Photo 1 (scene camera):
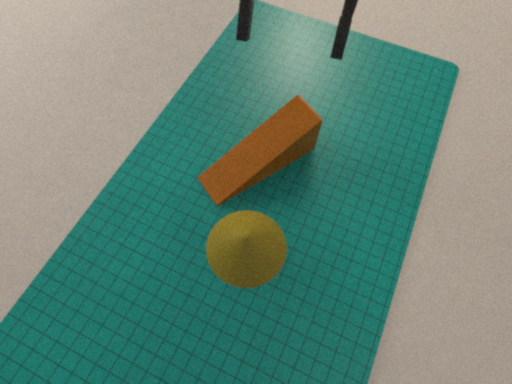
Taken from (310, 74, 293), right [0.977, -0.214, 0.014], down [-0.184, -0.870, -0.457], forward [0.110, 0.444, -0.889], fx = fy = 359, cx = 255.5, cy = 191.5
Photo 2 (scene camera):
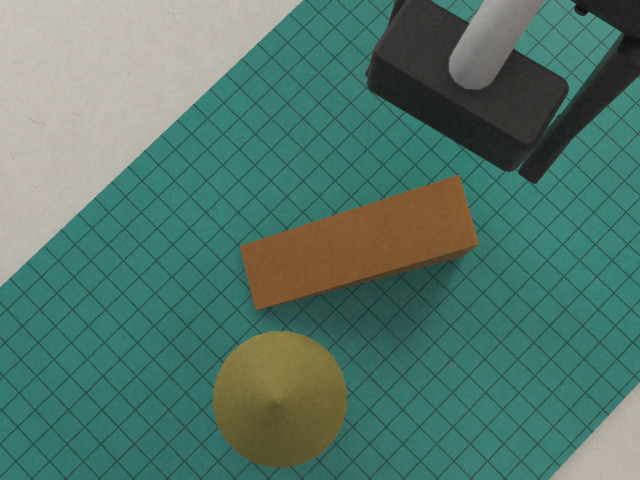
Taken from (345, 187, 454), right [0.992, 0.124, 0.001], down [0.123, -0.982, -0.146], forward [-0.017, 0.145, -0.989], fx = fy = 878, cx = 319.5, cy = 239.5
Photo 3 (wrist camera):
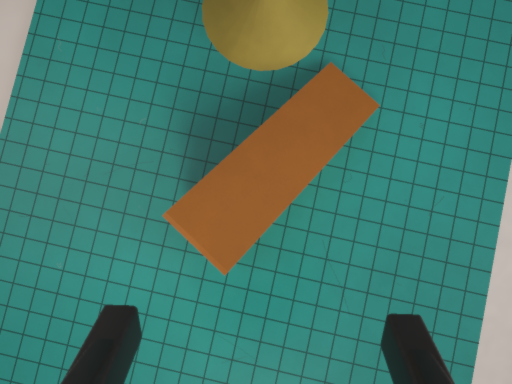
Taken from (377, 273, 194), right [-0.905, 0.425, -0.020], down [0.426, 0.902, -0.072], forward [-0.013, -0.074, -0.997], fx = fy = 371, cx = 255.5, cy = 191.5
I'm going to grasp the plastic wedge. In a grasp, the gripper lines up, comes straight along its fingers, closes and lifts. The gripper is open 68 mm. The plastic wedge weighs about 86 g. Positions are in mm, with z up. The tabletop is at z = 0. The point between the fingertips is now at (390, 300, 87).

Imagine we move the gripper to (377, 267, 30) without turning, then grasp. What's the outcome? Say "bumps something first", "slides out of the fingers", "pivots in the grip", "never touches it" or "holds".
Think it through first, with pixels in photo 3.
Open fingertips: (180, 204) and (334, 208)
Their height above the table: 30 mm
Way in: a finger hits the plastic wedge at (169, 222).
Answer: bumps something first

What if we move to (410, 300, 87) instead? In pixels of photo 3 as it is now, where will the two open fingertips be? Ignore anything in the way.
(75, 352) and (317, 360)

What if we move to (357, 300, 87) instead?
(245, 272) and (487, 279)
